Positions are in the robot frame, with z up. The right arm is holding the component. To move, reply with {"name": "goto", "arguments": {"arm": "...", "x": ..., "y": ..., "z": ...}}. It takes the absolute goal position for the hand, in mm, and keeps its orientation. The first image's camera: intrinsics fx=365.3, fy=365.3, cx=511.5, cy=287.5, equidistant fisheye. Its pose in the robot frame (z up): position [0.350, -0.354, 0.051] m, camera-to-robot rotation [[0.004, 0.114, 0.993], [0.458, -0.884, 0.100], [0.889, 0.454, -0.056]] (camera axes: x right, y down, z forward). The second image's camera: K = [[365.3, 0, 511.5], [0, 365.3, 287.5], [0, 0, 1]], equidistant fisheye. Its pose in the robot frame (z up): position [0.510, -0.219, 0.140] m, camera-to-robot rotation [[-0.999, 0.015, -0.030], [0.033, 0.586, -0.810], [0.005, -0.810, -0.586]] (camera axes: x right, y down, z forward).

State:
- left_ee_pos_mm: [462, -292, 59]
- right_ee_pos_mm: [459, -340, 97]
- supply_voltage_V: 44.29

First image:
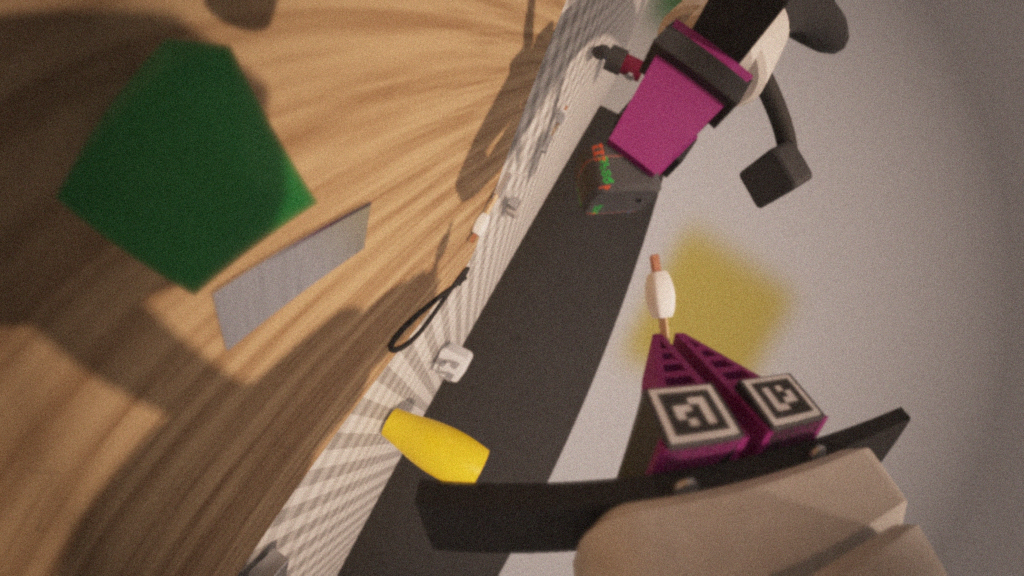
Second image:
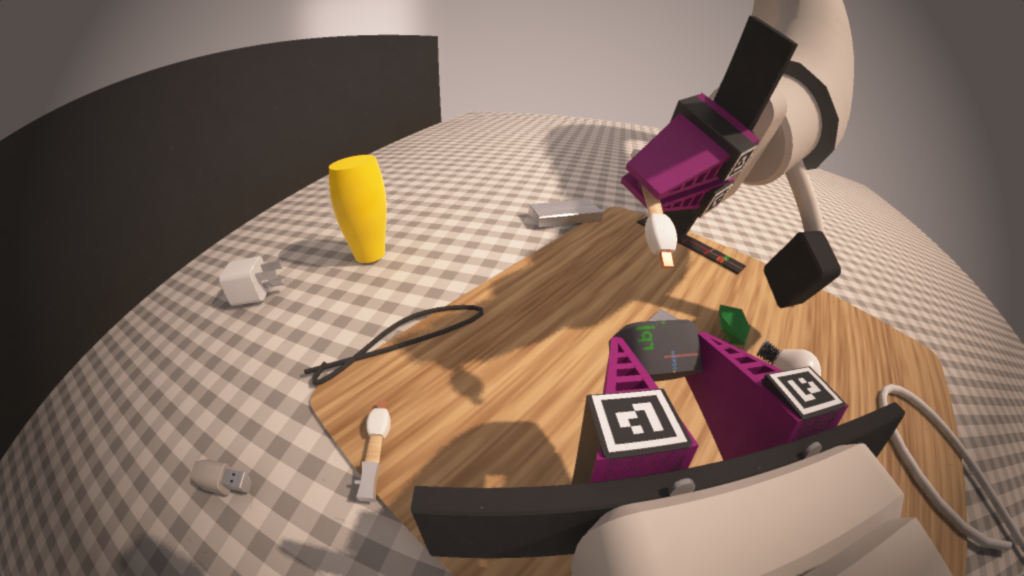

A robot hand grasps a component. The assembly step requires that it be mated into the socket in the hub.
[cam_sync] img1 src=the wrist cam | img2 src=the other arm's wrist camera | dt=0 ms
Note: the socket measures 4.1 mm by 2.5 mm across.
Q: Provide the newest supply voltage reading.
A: 44.29 V
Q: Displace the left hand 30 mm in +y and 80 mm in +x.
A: {"name": "goto", "arguments": {"arm": "left", "x": 542, "y": -262, "z": 59}}
